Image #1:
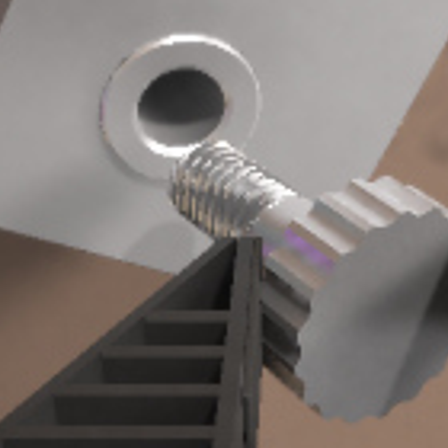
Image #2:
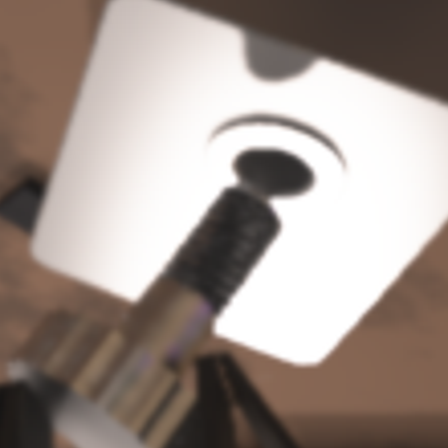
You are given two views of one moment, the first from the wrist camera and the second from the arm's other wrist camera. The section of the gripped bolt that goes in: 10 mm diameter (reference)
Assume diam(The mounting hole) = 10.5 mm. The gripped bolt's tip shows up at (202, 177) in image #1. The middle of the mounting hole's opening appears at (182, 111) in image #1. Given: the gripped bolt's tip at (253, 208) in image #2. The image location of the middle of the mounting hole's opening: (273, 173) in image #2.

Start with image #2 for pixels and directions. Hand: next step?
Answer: Tilt the gripped bolt's back end 19 deg to the right and 7 deg nearer to the camera, pivoting on its tip. Move the gripped bolt 1.4 mm to the right and 3.7 mm further from the camera. Then guide it straight in.
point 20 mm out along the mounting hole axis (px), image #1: (222, 199)
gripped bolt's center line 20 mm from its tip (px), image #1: (306, 254)
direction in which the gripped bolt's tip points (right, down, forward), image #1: [-0.61, -0.42, 0.67]
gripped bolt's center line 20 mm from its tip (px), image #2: (162, 332)
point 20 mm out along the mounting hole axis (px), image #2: (241, 301)
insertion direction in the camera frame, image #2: [0.30, -0.75, 0.60]
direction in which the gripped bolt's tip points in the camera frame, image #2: [0.59, -0.70, 0.41]
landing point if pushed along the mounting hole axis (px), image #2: (267, 153)
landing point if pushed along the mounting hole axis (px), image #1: (185, 140)

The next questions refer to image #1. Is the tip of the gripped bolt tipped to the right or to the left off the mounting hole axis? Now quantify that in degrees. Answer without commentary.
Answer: 20 deg left

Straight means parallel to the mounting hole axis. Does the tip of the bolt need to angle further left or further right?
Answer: Further right
